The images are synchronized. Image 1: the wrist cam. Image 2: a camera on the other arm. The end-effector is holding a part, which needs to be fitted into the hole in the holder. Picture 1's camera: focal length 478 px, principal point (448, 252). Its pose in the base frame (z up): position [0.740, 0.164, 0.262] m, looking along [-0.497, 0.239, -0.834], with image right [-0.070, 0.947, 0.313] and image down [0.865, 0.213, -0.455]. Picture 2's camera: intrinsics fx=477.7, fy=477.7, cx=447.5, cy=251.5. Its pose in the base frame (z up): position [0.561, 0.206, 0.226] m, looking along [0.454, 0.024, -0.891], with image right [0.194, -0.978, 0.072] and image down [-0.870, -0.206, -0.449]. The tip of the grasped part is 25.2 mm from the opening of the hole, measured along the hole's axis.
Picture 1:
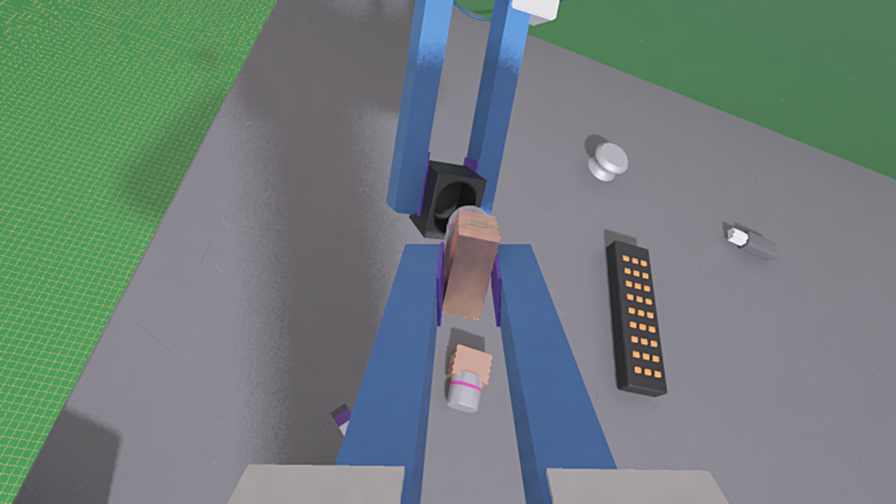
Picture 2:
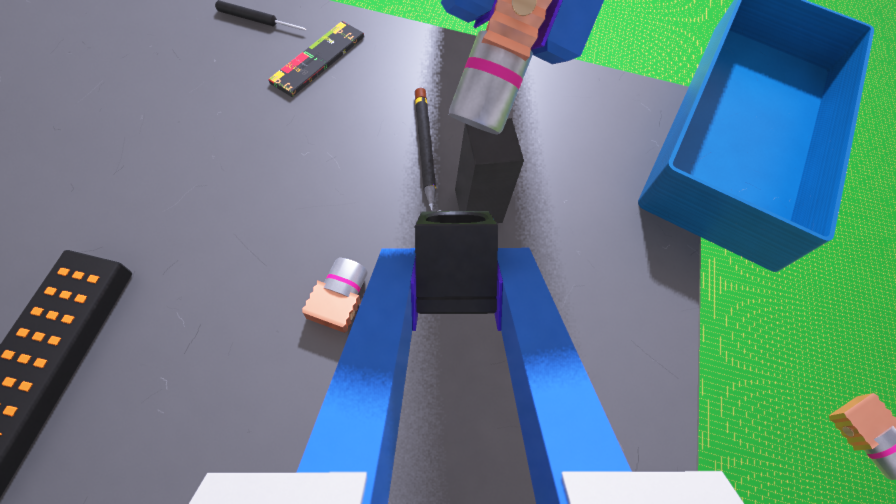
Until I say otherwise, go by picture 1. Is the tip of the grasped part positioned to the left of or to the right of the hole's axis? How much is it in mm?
left, 5 mm

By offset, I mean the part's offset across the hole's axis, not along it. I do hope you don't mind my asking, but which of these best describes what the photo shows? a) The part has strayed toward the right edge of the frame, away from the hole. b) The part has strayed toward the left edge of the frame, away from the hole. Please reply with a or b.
b

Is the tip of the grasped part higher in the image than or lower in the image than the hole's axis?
higher

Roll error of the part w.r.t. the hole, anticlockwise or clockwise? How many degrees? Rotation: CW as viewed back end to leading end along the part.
anticlockwise, 1°

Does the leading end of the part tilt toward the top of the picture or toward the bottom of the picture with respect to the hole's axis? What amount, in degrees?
down, 5°

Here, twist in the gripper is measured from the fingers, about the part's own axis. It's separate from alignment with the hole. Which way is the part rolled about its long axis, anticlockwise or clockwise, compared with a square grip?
clockwise

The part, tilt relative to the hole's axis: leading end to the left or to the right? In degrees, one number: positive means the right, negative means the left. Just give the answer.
+21
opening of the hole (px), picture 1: (455, 209)
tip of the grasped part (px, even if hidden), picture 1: (467, 233)
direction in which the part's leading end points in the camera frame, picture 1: [0.03, -0.36, 0.93]
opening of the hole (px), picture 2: (455, 216)
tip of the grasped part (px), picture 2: (473, 124)
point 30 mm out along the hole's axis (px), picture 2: (455, 105)
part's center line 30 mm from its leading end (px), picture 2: (516, 12)
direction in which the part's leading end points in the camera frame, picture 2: [-0.36, 0.91, 0.19]
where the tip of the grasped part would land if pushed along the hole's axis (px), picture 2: (473, 216)
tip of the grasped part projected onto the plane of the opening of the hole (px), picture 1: (444, 209)

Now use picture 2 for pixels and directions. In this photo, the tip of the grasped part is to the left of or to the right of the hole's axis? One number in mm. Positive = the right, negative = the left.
+5

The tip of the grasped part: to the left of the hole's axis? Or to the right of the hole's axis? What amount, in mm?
right, 5 mm
